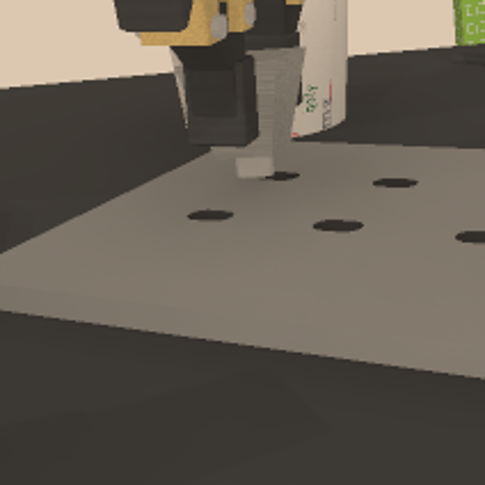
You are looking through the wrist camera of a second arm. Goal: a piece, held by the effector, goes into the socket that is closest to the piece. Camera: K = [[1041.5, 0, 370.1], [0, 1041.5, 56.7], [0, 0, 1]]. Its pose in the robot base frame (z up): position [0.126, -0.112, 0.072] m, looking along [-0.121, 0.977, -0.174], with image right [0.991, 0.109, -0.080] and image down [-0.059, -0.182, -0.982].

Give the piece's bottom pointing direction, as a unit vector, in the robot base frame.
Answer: [0.03, -0.05, -1.00]
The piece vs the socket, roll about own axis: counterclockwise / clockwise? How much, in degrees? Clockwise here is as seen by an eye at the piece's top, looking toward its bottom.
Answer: Can't tell exactly from this view: probably between 1° clockwise and 27° counterclockwise. A closer look or another angle would help.
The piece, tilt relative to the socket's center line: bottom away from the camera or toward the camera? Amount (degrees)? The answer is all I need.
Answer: toward, 3°
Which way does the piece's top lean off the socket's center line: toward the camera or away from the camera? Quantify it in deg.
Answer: away, 3°
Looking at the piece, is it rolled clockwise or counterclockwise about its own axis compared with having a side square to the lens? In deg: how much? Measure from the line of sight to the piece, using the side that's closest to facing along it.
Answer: Hard to tell from this view: somewhere between 39° clockwise and 10° clockwise. I'd look again from closer, or from another side.
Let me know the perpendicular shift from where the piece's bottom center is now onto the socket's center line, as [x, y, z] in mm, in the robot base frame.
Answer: [4.1, 4.1, 0.0]
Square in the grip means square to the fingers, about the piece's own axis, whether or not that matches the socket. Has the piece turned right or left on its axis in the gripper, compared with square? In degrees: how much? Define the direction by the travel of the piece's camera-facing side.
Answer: Hard to tell from this view: probably between 11° left and 17° right. I'd look again from closer, or from another side.
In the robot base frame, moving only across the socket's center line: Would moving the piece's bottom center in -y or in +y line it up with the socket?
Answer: +y
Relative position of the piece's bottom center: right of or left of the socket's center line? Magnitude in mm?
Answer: left, 4.9 mm
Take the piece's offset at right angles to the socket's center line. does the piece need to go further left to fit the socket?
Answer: no
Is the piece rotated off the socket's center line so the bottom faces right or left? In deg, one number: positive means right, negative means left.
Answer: +1
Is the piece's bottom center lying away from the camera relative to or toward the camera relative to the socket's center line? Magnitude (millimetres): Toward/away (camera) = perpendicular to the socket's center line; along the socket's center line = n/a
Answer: toward, 3.0 mm
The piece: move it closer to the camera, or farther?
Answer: Farther
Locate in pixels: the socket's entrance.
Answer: (278, 175)
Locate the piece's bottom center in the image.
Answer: (256, 175)
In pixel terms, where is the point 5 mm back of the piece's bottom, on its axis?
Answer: (253, 153)
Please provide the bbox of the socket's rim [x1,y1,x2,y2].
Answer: [257, 171, 298, 180]
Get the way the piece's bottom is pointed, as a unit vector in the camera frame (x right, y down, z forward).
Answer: [0.10, 0.99, 0.12]
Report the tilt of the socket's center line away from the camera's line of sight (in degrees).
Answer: 74°
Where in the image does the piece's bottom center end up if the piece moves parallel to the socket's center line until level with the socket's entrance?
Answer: (256, 182)
